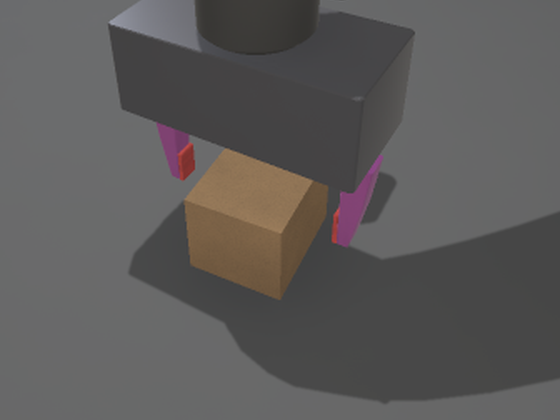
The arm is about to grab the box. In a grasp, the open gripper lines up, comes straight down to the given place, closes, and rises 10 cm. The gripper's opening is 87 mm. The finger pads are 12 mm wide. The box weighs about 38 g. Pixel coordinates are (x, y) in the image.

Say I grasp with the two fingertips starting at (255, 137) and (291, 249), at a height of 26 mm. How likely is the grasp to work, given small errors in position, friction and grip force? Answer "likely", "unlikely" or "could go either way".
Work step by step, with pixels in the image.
Way in: a finger hits the box at (281, 222).
Answer: unlikely
